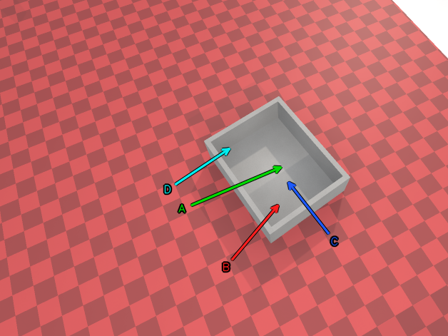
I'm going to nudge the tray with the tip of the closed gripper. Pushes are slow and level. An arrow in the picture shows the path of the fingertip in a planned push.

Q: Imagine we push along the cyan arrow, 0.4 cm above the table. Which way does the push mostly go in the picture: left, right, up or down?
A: right

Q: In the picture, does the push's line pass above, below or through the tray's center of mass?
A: Above it

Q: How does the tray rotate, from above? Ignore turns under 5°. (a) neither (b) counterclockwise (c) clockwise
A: c
